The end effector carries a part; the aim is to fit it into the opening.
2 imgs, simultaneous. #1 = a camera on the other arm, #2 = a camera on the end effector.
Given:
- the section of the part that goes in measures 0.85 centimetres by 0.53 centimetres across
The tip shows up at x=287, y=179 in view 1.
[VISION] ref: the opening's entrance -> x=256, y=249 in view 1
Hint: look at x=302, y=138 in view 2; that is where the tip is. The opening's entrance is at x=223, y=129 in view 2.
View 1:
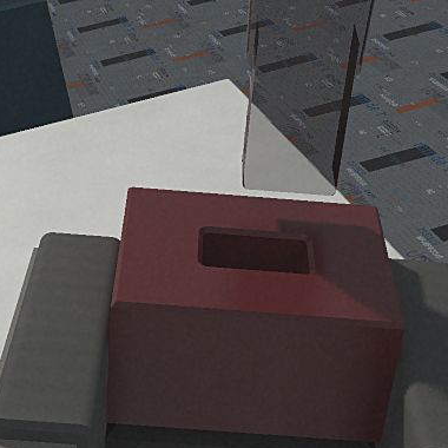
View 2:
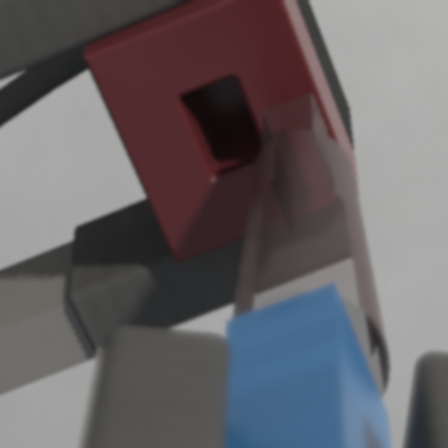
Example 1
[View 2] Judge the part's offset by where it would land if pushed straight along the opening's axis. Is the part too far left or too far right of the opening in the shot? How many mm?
Right, 8.0 mm
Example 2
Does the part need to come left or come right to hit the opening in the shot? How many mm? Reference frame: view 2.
Left, 8.0 mm
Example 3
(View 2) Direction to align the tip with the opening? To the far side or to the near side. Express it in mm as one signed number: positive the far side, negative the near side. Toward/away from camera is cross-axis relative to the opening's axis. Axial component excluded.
0.4
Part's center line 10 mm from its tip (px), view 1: x=301, y=77
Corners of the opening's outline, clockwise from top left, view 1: x=203, y=228, x=306, y=236, x=310, y=271, x=202, y=263
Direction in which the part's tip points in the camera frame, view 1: [-0.08, 0.82, 0.57]
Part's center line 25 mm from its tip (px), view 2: x=304, y=236
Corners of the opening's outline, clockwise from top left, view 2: x=177, y=98, x=234, y=76, x=268, y=159, x=213, y=180
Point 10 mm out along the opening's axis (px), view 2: x=221, y=164
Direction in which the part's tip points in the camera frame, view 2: [0.01, -0.52, 0.85]
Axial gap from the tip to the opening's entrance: 3.3 mm
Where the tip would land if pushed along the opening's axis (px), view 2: x=302, y=127
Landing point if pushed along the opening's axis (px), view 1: x=283, y=211
